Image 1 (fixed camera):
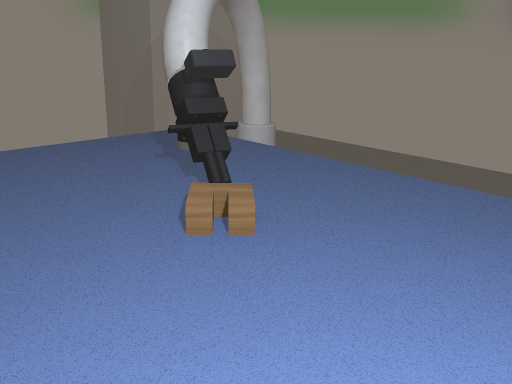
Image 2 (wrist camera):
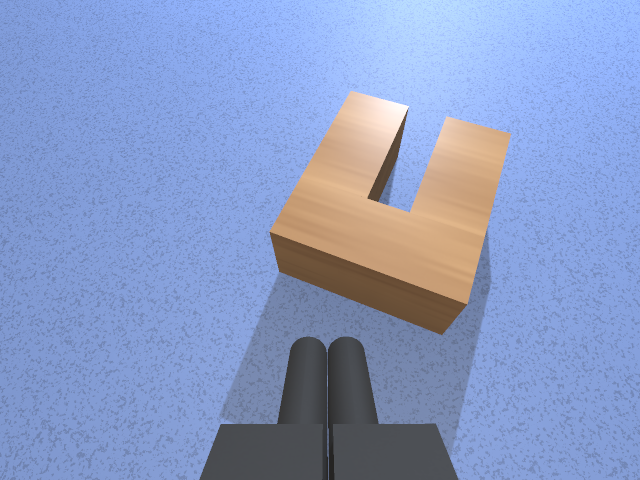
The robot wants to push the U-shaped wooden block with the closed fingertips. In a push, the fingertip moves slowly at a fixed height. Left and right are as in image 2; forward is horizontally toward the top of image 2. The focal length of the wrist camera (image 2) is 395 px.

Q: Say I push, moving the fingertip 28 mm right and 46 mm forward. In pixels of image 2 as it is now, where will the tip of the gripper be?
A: (397, 249)

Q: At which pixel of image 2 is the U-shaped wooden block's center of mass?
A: (391, 208)

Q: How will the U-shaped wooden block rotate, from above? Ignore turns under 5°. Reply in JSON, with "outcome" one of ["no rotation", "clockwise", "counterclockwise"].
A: {"outcome": "counterclockwise"}

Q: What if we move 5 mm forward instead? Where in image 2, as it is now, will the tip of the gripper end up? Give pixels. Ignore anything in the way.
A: (327, 351)
